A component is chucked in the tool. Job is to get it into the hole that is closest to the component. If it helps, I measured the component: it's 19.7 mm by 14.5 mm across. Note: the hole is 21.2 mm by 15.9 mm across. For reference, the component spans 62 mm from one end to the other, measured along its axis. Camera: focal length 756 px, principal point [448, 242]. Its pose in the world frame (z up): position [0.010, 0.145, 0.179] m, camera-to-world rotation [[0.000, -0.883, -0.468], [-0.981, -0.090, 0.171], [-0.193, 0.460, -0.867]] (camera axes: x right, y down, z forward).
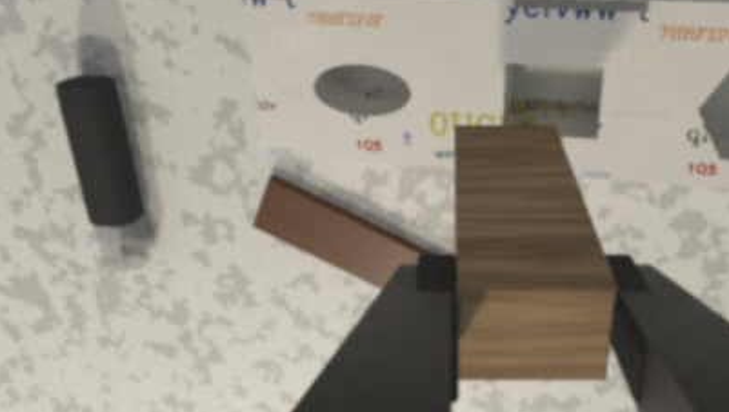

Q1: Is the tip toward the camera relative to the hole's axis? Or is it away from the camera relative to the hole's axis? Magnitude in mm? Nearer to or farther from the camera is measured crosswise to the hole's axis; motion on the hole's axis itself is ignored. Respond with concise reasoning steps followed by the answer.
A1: Tip at [503, 159], hole at [551, 101]
Gap along the axis ≈ 21.5 mm
Pushed straight in, it lands at [515, 124]
Its miss has a component of 32.0 px away from the camera
Scale that way ≈ 4.35 px/mm
Offset = 32.0 / 4.35 = 7.4 mm
So: away, 7.4 mm
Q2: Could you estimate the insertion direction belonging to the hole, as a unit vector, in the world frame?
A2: [0.00, 0.00, -1.00]
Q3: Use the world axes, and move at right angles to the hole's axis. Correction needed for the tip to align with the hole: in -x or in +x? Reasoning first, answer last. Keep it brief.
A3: Move right ≈ 6.1 mm, along [-0.23, -0.97, 0.00]
Move away from the camera ≈ -7.4 mm, along [-0.97, 0.23, 0.00]
x: 6.1 × -0.23 + -7.4 × -0.97 = 5.8 mm
So: +x
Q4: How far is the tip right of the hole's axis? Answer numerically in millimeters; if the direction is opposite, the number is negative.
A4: -6.1
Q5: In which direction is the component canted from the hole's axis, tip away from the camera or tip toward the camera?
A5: away
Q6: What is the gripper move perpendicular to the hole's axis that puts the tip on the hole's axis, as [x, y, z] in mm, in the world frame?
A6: [5.7, -7.6, 0.0]
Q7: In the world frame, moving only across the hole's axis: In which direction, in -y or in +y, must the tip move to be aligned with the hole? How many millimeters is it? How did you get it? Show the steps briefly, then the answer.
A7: Move right ≈ 6.1 mm, along [-0.23, -0.97, 0.00]
Move away from the camera ≈ -7.4 mm, along [-0.97, 0.23, 0.00]
y: 6.1 × -0.97 + -7.4 × 0.23 = -7.6 mm
So: -y, 7.6 mm
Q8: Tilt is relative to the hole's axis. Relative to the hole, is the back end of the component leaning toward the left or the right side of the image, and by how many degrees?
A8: Toward the right side, 11 degrees
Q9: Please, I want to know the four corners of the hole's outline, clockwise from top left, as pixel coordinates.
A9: [505, 63], [604, 68], [597, 139], [502, 133]
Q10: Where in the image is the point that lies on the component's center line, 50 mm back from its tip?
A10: [526, 289]
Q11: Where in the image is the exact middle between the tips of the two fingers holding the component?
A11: [523, 275]
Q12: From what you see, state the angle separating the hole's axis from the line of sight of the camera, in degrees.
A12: 18 degrees
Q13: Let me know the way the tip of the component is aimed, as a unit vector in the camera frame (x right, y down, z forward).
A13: [0.00, -0.46, 0.89]
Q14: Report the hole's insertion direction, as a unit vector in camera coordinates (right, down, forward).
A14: [0.19, -0.46, 0.87]
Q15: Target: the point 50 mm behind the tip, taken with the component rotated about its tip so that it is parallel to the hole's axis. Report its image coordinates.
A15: [458, 286]
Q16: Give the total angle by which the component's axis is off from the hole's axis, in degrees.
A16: 11 degrees
